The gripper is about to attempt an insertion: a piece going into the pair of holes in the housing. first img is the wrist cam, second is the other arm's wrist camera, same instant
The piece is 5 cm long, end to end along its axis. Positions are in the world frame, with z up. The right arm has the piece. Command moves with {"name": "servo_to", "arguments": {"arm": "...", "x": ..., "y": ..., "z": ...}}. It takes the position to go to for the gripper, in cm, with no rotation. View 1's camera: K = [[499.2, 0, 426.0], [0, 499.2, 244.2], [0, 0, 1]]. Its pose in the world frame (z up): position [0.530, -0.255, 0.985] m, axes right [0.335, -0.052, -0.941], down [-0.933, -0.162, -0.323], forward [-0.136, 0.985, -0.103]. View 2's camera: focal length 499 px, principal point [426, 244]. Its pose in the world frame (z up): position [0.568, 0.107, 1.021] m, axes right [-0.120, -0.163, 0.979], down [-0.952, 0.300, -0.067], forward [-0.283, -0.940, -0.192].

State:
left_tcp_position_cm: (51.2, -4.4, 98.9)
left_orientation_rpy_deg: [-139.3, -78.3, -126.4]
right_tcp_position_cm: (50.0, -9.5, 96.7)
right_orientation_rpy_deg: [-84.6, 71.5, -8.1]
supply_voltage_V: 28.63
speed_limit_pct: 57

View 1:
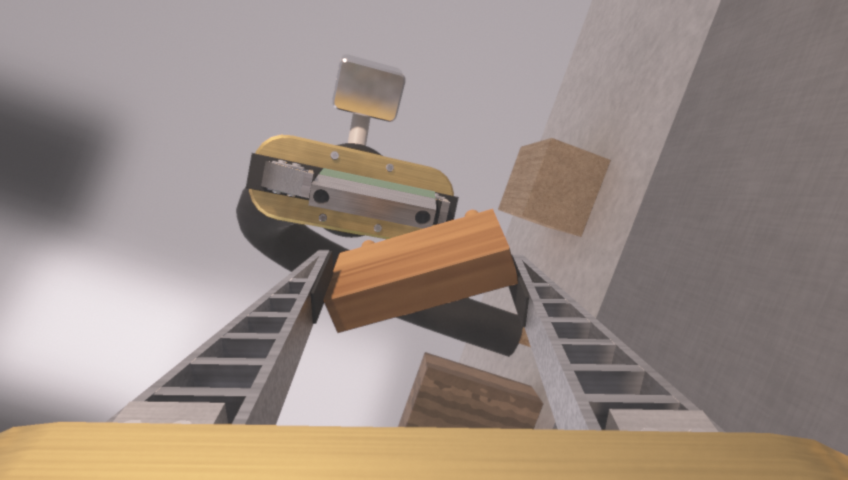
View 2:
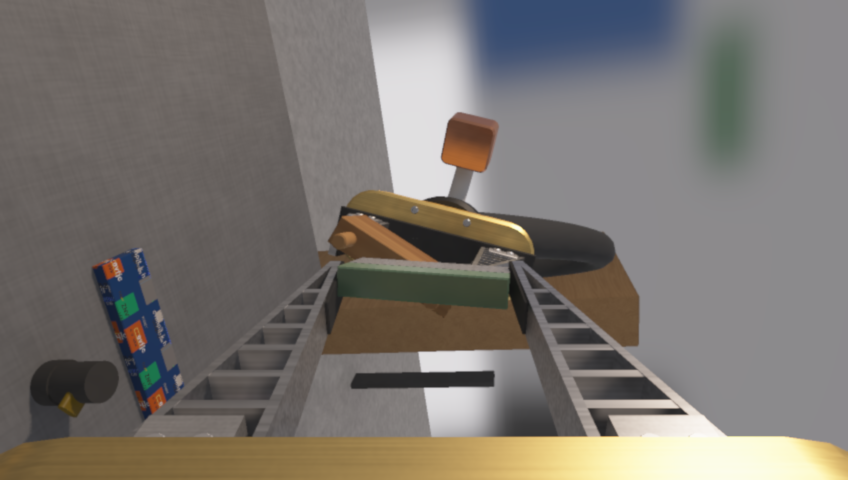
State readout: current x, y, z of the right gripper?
(50.0, -9.5, 96.7)
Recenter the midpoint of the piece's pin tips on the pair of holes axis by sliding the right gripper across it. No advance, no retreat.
{"name": "servo_to", "arguments": {"arm": "right", "x": 49.9, "y": -9.5, "z": 98.7}}
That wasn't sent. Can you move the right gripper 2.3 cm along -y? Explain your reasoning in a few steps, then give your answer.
Now at (50.0, -9.5, 96.7)
Move by (0.0, -2.3, 0.0)
x: 50.0 + 0.0 = 50.0
y: -9.5 - 2.3 = -11.8
z: 96.7 + 0.0 = 96.7
So: {"name": "servo_to", "arguments": {"arm": "right", "x": 50.0, "y": -11.8, "z": 96.7}}
